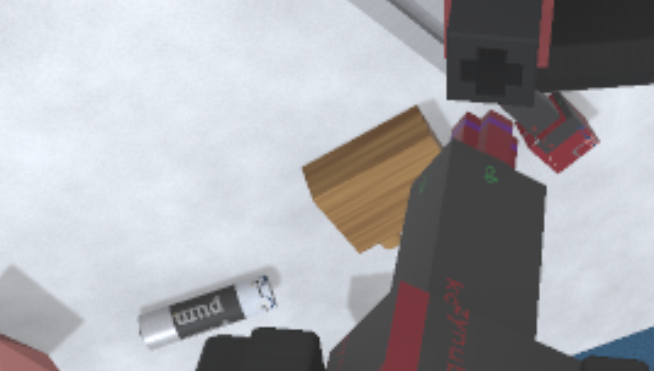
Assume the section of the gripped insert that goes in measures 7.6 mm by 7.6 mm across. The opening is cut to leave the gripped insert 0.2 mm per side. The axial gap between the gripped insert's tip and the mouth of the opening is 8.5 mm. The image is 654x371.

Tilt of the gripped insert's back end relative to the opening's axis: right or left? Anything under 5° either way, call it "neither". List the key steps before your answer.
Tip at (485, 132)
30 mm back along its center line: (459, 329)
If it were straight, that would be at (460, 334)
The difference has a component of 2.1 px left
At about 9.56 px/mm, that's 2.1 / 9.56 = 0.2 mm
Its back end leans asin(0.2 / 30) = 0° that way
Answer: neither

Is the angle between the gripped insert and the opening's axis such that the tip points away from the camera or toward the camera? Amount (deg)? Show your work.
Tip at (485, 132)
30 mm back along its center line: (459, 329)
If it were straight, that would be at (460, 334)
The difference has a component of 4.4 px toward the camera
At about 5.21 px/mm, that's 4.4 / 5.21 = 0.8 mm
Its back end leans asin(0.8 / 30) = 2° that way, so its tip points away from the camera
Answer: away, 2°

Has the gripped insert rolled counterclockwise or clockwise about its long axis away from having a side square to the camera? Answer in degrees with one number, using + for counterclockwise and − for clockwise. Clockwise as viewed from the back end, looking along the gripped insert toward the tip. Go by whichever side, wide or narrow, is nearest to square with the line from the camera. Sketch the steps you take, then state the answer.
Across its tip, its midline runs from (459, 118) to (511, 145)
Square to the camera, that would run from (455, 127) to (516, 136)
So it's rolled about 27° clockwise
Answer: -27

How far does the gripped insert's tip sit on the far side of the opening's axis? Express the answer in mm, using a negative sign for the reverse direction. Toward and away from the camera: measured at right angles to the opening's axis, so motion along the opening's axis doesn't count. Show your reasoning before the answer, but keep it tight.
Tip at (485, 132), opening at (491, 72)
Gap along the axis ≈ 8.5 mm
Pushed straight in, it lands at (491, 85)
Its miss has a component of 12.9 px away from the camera
Scale that way ≈ 5.8 px/mm
Offset = 12.9 / 5.8 = 2.2 mm
Answer: 2.2

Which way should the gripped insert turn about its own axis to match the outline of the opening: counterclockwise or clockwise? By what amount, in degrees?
counterclockwise, 31°

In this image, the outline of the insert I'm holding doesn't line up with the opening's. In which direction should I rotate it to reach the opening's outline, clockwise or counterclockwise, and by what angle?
Counterclockwise, 31°.

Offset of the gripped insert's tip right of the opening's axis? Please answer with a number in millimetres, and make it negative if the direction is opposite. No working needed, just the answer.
0.2

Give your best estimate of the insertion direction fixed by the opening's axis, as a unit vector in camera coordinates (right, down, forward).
[0.06, -0.78, 0.63]
